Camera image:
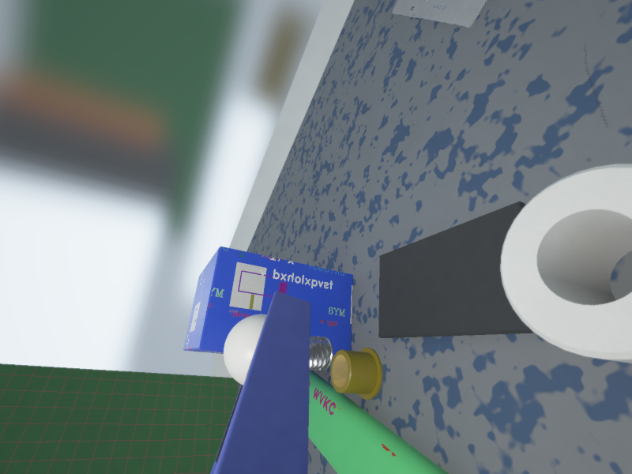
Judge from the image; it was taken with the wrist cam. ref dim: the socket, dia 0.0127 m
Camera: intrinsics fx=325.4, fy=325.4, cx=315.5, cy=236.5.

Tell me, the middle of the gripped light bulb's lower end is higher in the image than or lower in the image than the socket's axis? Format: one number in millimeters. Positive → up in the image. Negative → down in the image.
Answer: +5.9

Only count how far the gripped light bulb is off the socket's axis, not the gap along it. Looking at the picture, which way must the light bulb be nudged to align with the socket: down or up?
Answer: Down

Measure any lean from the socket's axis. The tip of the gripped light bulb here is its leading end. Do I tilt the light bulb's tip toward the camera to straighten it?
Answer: Yes.

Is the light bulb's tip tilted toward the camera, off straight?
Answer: No.

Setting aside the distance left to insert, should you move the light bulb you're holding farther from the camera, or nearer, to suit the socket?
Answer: Farther
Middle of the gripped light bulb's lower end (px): (324, 353)
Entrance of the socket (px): (339, 370)
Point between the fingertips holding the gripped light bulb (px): (276, 341)
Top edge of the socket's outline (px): (340, 354)
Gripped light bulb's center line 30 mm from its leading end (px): (248, 349)
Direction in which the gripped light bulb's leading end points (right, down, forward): [0.84, 0.22, 0.50]
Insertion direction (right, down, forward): [0.89, 0.23, 0.39]
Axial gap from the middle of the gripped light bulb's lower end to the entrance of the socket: 14.0 mm
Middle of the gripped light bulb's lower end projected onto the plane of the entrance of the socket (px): (356, 356)
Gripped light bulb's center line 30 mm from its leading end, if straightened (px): (245, 345)
